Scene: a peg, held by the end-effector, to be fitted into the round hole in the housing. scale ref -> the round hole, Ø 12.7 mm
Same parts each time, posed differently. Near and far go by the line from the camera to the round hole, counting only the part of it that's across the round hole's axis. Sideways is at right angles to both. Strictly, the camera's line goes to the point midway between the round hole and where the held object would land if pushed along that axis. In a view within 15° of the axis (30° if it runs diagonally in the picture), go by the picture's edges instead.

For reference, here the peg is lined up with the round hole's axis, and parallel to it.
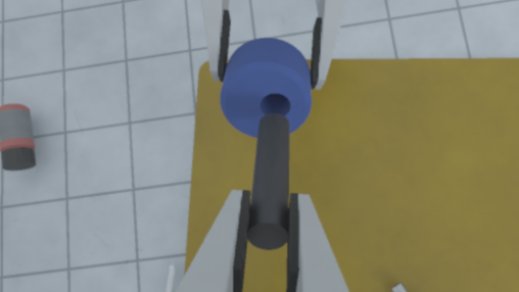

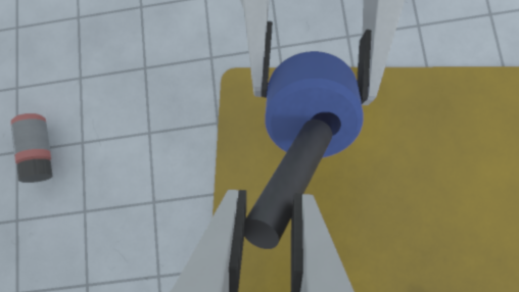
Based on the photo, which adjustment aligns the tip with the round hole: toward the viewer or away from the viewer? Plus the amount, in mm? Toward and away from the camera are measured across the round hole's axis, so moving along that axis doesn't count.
1.8 mm toward

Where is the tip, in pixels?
[317, 132]

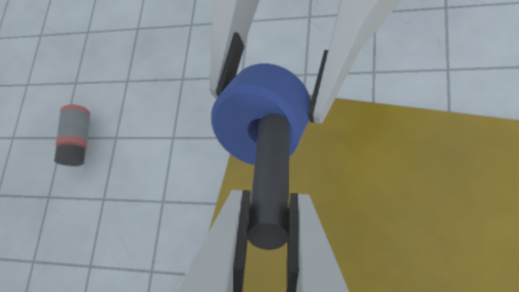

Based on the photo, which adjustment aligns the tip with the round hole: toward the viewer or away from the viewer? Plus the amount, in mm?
6.9 mm away

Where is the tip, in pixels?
[274, 125]

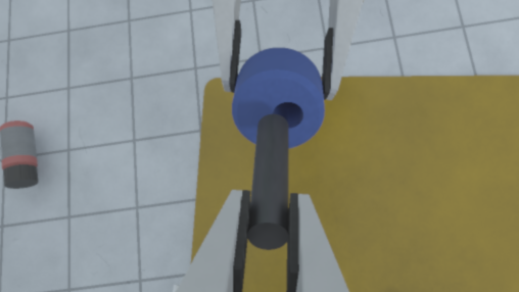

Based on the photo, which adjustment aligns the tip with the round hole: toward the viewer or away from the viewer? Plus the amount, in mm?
0.2 mm away

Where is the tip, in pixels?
[273, 126]

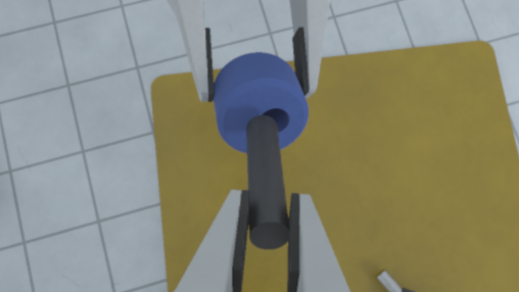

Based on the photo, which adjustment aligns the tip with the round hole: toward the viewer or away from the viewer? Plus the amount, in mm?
3.9 mm away

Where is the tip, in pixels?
[261, 128]

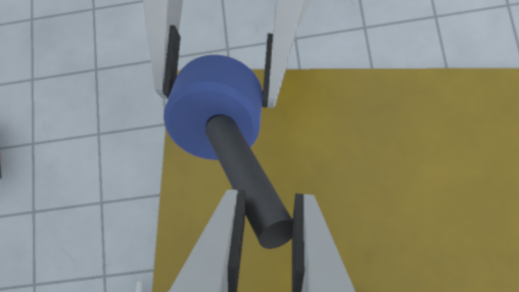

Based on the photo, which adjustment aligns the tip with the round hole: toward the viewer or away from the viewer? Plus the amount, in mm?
2.6 mm away

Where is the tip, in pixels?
[220, 128]

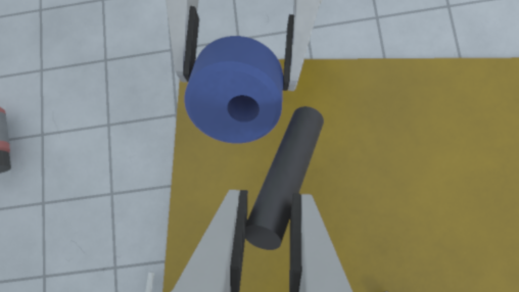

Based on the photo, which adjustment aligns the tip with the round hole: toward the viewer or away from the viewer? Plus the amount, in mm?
0.0 mm

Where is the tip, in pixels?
[308, 119]

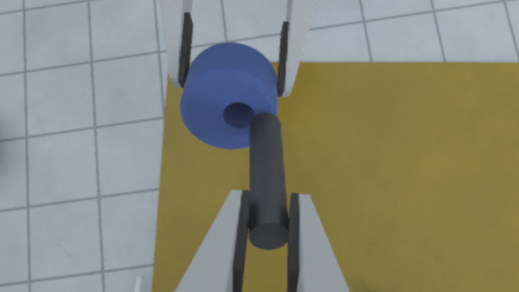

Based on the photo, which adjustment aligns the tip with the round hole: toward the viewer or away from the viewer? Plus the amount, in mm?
2.2 mm toward

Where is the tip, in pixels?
[265, 125]
